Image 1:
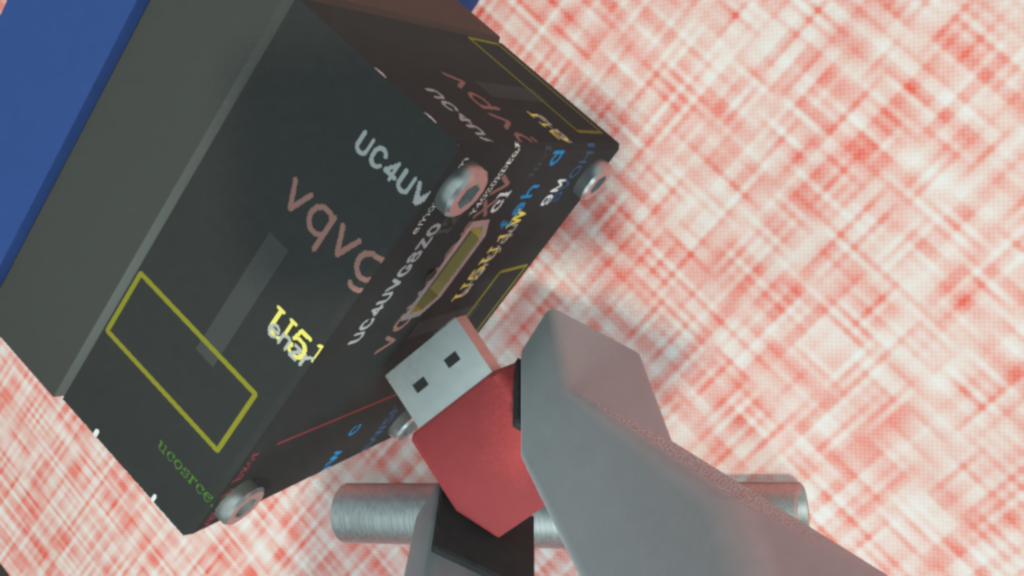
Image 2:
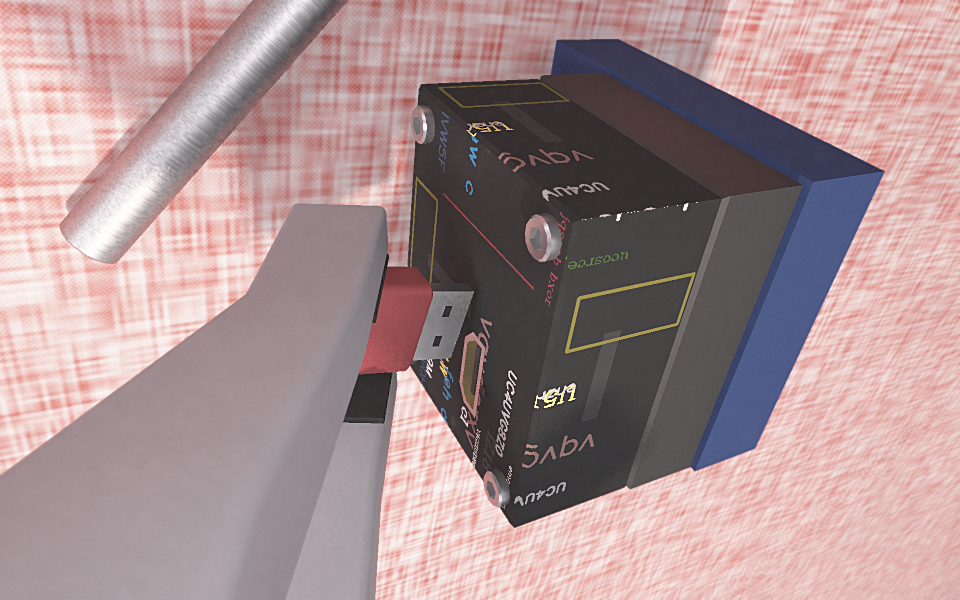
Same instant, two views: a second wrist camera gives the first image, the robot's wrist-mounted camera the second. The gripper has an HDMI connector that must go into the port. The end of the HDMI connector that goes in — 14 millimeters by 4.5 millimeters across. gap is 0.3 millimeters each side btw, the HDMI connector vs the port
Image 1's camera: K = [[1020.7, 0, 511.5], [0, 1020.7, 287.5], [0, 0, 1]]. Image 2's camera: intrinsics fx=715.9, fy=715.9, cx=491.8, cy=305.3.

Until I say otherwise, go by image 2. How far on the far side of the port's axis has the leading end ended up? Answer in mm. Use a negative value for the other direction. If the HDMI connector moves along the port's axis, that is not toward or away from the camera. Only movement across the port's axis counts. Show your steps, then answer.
Image 2: leading end at (457, 318), port at (471, 371)
Image 1: leading end at (427, 343), port at (449, 269)
Let g be the gap along the axis, d the offset away from image 2's camera, and s the offset downward in image 2
s ≈ -9.9 mm
In image 2 it looks 0.2 mm out along the axis: 0.92 g + 0.4 d + 0.02 s = 0.2
In image 1 it looks 9.3 mm across the axis (down is positive): -0.91 d - 0.41 s = 9.3
Solving: g = 2.9 mm, d = -5.8 mm
So: -5.8

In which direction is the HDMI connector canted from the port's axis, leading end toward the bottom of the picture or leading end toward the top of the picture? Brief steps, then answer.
Leading end at (457, 318)
10 mm back along its center line: (407, 319)
If it were straight, that would be at (404, 329)
The difference has a component of 8.4 px toward the top of the picture
At about 5.91 px/mm, that's 8.4 / 5.91 = 1.4 mm
Its back end leans asin(1.4 / 10) = 8° that way, so its leading end points toward the bottom of the picture
So: Down

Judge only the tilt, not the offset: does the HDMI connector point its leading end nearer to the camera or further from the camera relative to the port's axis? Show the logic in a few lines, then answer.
If it were straight, the HDMI connector would be seen about 66° from end-on
It's seen about 57° from end-on
Its back end leans 66 - 57 = 9° nearer to the camera, so its leading end points further from the camera
So: Further
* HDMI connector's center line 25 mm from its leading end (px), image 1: (531, 500)
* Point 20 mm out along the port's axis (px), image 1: (560, 374)
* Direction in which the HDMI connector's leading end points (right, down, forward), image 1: [-0.56, -0.81, 0.18]
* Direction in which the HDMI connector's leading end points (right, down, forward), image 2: [0.81, -0.01, 0.58]
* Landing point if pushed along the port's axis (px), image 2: (471, 315)
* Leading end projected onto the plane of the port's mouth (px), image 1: (412, 329)

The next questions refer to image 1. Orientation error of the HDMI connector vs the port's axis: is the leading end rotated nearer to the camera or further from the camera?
Nearer

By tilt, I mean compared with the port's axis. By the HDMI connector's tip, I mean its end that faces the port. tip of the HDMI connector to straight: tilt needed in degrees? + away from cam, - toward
+4°
